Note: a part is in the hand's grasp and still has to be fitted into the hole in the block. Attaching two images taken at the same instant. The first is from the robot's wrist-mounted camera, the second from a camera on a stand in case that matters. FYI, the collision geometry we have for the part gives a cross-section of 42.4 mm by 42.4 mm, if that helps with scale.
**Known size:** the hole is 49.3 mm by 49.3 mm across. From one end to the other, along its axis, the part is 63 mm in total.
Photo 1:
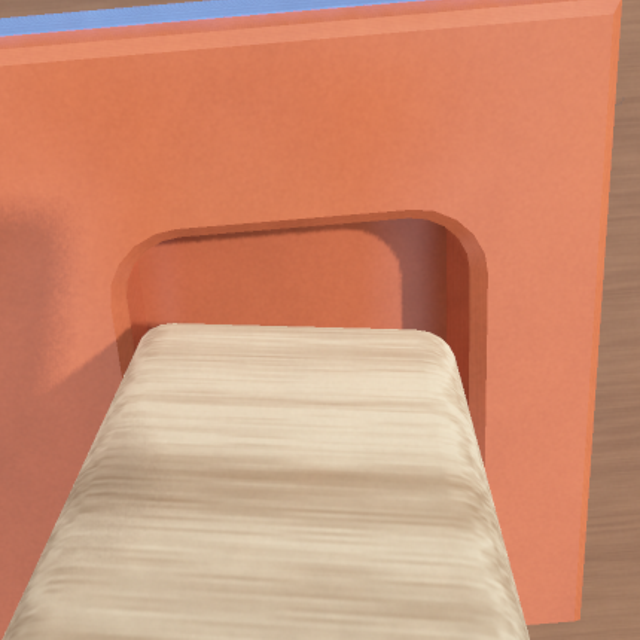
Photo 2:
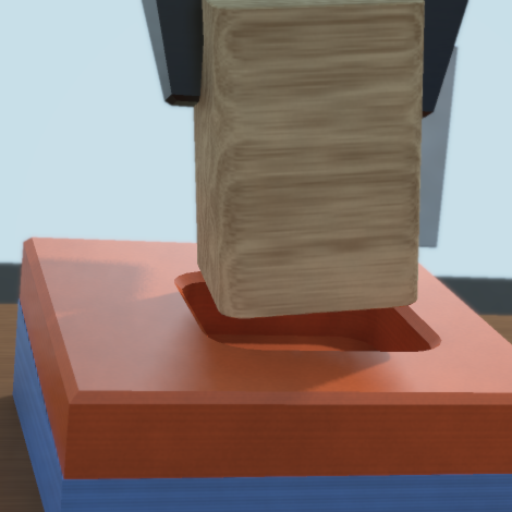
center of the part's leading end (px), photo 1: (293, 460)
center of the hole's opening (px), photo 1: (305, 388)
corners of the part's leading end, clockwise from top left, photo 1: (133, 321), (458, 329), (440, 588), (154, 571)
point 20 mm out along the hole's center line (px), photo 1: (319, 477)
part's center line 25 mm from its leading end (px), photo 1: (282, 607)
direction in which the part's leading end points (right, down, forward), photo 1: [0.10, -0.33, 0.94]
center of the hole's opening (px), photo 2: (303, 309)
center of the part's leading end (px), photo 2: (303, 280)
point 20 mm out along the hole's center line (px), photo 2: (313, 223)
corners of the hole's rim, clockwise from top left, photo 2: (176, 272), (373, 278), (444, 349), (219, 346)
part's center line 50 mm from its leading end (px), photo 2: (302, 53)
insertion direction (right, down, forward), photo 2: [-0.11, 0.95, 0.28]
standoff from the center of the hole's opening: 9 mm
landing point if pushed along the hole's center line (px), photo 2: (298, 317)
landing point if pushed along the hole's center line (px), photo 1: (290, 423)
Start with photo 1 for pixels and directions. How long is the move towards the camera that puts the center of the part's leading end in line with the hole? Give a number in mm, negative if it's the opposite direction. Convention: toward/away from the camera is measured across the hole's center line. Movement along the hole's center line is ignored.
6
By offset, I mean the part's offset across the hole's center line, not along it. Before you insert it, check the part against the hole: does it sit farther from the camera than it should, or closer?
Farther
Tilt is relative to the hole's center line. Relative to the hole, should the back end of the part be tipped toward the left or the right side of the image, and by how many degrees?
Toward the right side, 7 degrees
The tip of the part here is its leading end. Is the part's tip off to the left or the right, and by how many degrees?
The right, 7°
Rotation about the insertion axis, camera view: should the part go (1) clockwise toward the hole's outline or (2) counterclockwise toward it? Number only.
2
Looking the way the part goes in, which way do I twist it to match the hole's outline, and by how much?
Counterclockwise, 3°
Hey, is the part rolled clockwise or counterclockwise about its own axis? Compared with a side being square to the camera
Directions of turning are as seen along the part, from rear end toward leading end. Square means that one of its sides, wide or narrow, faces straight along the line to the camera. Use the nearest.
counterclockwise
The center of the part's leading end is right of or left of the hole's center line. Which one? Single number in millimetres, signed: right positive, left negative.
-3
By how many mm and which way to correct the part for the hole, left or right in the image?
3 mm right
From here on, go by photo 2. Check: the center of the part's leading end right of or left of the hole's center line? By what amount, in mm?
left, 1 mm
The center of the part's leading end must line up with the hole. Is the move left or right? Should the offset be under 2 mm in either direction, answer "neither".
neither
